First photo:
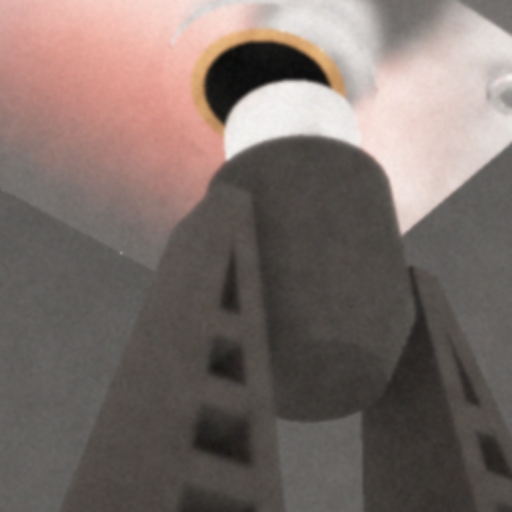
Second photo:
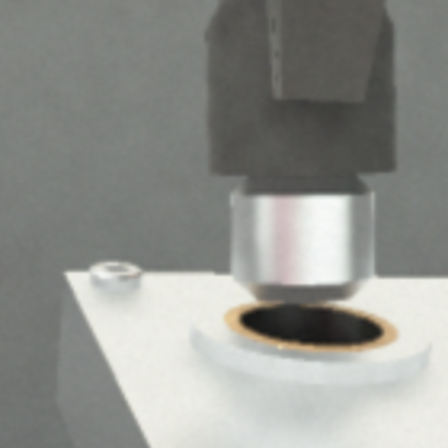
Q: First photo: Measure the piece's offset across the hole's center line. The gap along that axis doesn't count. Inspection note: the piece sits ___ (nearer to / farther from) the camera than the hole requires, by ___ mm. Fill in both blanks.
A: Farther from, 1.5 mm
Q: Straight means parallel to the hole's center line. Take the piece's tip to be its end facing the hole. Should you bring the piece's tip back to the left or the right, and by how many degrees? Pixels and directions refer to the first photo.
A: The right, 10°
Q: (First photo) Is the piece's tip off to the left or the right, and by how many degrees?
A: The left, 10°
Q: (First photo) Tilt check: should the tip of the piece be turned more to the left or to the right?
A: right
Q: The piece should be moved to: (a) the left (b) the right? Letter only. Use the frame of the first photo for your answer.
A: a
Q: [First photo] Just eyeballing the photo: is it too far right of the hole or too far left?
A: It's too far right.
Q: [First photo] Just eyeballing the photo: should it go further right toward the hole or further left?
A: It should go further left.
